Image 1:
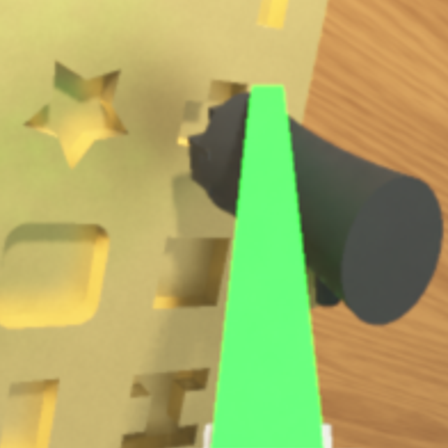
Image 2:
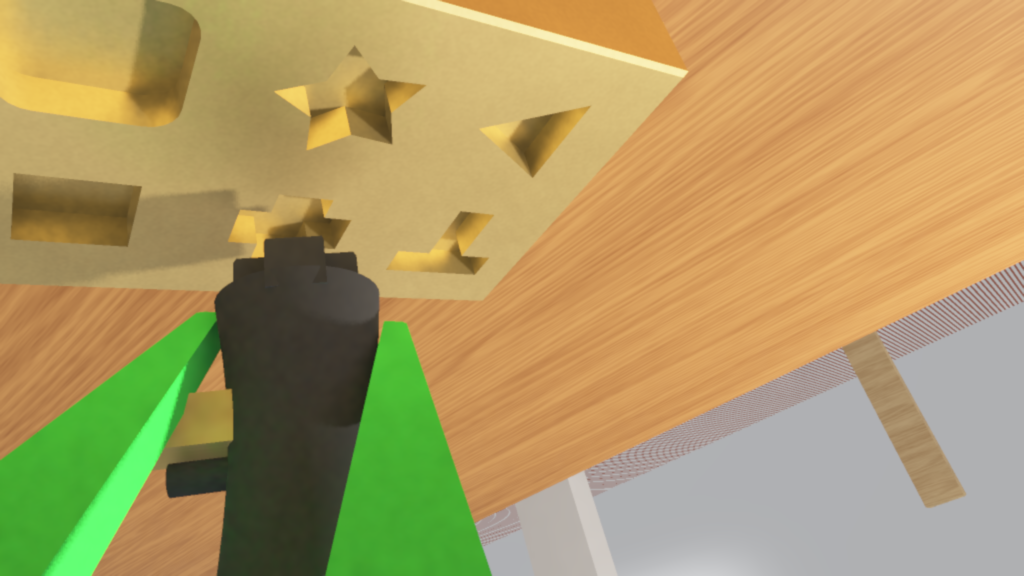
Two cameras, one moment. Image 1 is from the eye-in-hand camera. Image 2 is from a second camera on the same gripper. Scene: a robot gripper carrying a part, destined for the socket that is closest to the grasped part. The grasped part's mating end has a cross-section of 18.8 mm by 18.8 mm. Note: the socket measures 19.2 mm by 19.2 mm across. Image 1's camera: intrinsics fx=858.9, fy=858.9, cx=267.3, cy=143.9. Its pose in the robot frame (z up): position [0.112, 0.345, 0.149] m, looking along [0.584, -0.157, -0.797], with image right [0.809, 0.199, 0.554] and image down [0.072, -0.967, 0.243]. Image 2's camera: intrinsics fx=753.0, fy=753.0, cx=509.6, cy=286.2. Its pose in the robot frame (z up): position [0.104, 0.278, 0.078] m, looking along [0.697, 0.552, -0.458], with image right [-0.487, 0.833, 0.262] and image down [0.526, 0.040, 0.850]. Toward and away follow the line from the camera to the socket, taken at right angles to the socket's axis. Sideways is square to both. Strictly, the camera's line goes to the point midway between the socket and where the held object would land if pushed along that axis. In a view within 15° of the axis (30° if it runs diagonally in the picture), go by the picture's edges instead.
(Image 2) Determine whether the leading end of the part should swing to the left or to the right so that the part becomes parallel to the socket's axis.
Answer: left

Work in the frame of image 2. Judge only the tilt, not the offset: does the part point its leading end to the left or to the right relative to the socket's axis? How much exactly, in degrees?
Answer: right, 4°

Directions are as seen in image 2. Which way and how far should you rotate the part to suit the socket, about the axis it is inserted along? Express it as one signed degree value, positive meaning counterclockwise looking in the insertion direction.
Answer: -20°

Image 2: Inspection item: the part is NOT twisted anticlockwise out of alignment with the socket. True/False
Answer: False

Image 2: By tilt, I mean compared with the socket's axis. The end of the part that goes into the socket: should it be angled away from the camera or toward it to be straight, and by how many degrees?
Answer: Toward the camera, 2°

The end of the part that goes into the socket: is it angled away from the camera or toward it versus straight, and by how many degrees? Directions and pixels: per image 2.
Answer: Away from the camera, 2°

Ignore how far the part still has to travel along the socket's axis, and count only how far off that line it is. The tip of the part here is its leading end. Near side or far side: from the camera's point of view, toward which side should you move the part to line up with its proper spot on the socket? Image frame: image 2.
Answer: Far side

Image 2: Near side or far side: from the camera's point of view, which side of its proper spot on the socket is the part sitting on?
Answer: Near side

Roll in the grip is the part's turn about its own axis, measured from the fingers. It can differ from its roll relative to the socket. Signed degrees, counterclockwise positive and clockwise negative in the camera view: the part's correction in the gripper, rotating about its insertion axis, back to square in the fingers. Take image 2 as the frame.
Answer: 4°

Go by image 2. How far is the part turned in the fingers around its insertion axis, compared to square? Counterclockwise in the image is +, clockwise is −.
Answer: -4°
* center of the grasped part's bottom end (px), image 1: (229, 144)
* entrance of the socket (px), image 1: (221, 126)
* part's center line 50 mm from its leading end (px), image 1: (391, 251)
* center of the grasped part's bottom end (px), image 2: (297, 269)
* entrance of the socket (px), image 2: (290, 230)
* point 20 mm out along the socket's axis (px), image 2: (306, 330)
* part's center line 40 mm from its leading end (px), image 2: (312, 512)
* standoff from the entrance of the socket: 11.1 mm
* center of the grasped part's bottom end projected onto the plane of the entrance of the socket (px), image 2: (288, 214)
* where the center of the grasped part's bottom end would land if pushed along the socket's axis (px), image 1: (201, 131)
